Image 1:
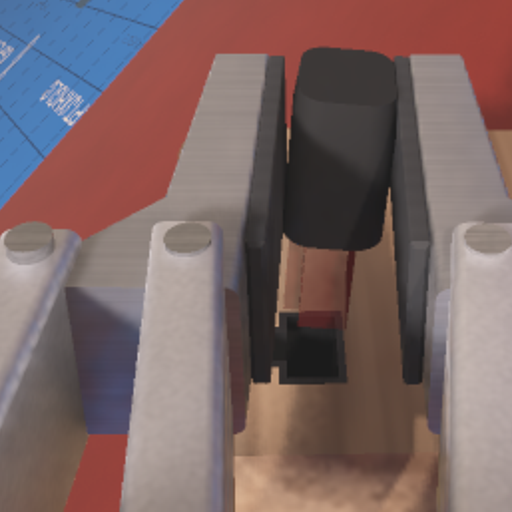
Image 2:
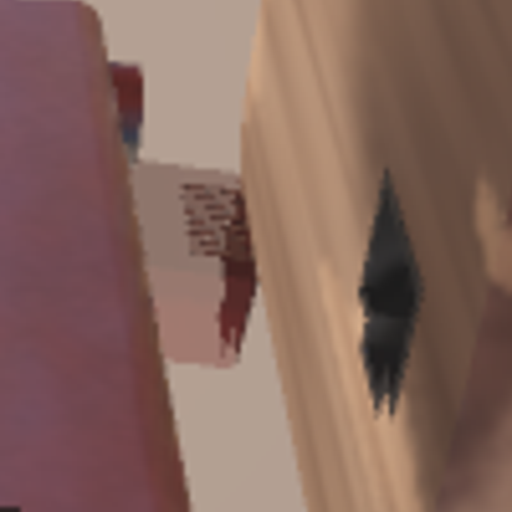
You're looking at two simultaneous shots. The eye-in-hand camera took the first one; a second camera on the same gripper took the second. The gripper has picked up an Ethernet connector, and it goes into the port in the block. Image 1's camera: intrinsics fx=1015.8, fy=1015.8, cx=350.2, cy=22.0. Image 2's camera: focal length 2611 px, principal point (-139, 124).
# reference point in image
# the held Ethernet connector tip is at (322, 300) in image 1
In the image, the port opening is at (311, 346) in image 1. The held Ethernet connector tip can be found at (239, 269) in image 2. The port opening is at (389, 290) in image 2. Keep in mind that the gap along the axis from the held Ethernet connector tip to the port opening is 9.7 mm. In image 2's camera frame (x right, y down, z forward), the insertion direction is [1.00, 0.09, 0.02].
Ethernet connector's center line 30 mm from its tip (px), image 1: (342, 120)
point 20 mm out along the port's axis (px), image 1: (316, 237)
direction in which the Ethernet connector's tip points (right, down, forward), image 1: [-0.10, 0.89, 0.44]
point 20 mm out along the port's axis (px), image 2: (68, 261)
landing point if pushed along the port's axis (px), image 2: (396, 284)
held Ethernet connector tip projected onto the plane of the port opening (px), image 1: (320, 351)

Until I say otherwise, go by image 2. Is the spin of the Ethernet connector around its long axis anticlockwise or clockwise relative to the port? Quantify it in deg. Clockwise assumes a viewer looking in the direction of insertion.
clockwise, 3 degrees

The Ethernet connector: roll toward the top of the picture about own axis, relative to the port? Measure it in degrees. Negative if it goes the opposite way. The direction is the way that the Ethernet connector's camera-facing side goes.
-3

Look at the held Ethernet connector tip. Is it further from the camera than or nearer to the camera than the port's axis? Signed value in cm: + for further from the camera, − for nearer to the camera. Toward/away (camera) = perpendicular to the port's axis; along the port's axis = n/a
-0.2

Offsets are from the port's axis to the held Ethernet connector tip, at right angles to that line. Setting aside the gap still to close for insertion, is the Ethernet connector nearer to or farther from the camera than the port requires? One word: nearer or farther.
nearer
